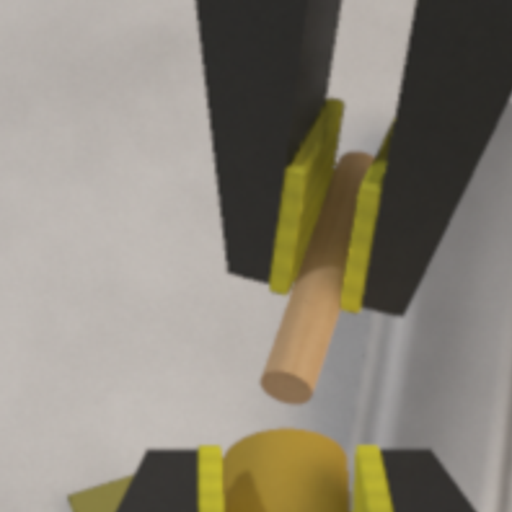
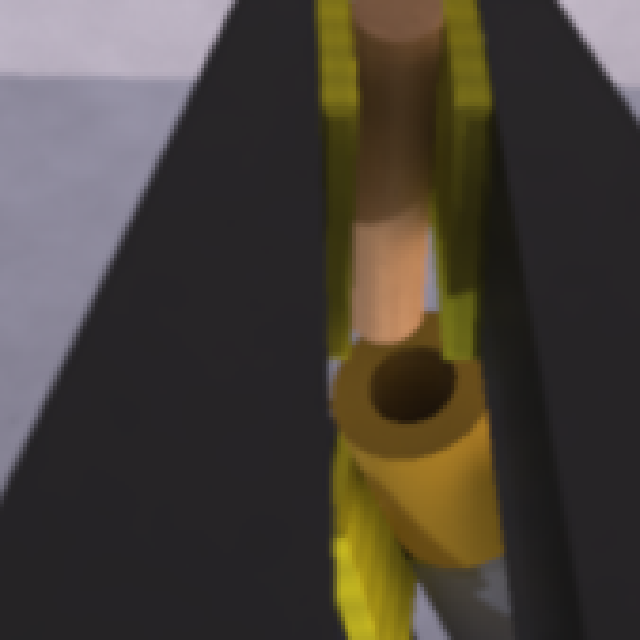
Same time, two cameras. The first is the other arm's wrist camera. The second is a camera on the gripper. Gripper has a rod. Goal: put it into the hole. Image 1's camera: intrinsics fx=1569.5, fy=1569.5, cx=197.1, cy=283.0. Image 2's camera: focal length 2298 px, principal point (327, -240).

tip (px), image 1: (286, 388)
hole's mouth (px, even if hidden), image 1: (284, 464)
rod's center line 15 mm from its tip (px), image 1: (326, 267)
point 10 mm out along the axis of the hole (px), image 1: (282, 374)
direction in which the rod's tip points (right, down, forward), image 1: [-0.30, 0.75, -0.59]
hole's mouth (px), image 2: (412, 383)
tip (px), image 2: (383, 309)
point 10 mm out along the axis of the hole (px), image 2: (371, 296)
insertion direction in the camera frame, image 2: [0.28, 0.72, 0.63]
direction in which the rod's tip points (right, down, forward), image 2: [-0.01, 0.74, 0.68]
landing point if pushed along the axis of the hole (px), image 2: (417, 382)
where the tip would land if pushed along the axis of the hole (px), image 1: (288, 464)
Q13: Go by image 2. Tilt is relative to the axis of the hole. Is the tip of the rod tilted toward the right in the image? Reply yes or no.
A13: no
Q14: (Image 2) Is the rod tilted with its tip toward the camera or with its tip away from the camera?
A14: It's tilted 7° with its tip away from the camera.
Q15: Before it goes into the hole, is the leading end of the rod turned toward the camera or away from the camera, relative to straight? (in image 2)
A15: away
